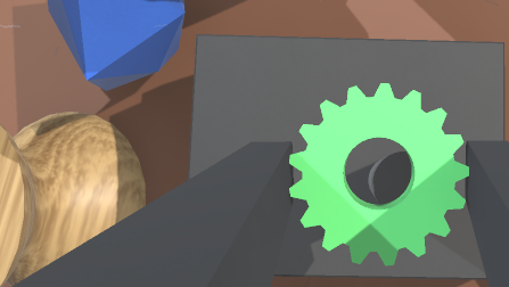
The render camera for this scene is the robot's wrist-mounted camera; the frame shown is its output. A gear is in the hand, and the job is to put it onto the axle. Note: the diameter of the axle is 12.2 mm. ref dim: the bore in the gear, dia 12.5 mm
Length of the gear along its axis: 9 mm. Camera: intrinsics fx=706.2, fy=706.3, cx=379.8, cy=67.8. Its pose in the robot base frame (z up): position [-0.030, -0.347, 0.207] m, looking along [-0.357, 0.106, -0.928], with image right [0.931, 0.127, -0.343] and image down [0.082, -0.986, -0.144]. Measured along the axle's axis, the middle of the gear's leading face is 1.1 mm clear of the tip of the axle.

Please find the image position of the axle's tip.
(405, 183)

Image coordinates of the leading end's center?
(378, 170)

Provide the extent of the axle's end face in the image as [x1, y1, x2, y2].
[373, 151, 437, 216]

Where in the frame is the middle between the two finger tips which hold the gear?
(379, 168)

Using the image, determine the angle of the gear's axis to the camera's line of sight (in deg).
3.1°

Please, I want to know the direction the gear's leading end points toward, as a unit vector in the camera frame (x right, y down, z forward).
[-0.01, 0.09, 1.00]

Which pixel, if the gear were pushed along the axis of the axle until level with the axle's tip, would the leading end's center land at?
(378, 170)

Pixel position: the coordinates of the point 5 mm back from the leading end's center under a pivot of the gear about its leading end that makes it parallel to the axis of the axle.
(379, 170)

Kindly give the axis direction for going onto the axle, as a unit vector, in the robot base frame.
[-0.37, -0.04, -0.93]

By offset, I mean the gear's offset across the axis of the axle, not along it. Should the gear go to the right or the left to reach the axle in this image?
The right

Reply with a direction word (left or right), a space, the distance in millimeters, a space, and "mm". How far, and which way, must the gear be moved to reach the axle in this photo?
right 5 mm

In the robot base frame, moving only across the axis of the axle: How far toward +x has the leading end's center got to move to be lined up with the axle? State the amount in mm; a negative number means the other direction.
5

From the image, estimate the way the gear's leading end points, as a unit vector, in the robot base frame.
[-0.36, 0.01, -0.93]

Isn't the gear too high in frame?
Yes

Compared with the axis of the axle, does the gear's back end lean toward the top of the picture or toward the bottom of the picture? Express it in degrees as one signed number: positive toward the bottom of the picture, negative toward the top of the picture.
3.1

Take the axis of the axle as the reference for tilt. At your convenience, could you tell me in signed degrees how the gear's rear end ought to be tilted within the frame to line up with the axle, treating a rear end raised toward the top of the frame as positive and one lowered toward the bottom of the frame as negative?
+3.1°
